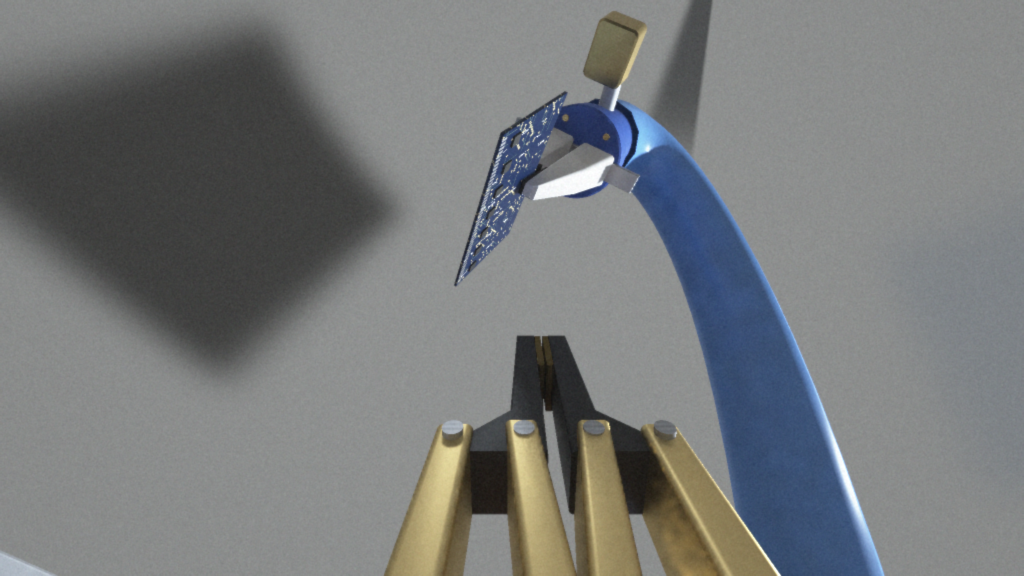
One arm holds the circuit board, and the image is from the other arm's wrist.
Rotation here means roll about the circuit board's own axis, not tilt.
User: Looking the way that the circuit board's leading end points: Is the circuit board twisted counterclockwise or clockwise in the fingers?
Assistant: counterclockwise
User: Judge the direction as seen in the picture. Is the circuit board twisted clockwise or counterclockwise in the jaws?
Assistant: clockwise
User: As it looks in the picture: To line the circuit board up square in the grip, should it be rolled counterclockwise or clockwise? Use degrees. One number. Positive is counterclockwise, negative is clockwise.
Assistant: 5
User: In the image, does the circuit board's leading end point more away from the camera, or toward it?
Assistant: toward
